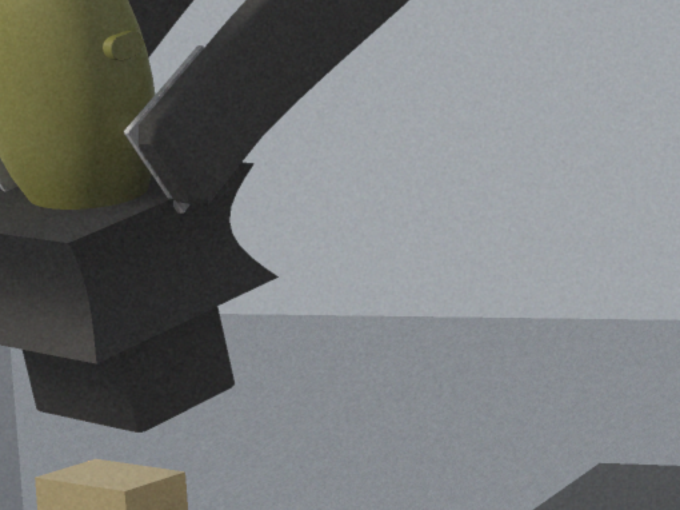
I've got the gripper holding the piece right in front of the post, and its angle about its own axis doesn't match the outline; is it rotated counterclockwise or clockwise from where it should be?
It's rotated 6° clockwise from where it should be.
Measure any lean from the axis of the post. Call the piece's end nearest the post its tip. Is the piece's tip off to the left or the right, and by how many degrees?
The right, 8°
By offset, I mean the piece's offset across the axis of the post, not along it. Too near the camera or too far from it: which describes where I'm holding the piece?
Too far from it.
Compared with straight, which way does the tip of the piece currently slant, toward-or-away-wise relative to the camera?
Away from the camera
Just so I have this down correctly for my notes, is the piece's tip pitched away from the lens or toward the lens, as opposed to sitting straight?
Away
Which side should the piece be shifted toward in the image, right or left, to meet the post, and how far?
Left, 5 mm
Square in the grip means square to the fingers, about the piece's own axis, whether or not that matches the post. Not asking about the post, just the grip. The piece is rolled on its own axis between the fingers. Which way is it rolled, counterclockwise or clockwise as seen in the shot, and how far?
Clockwise, 6°
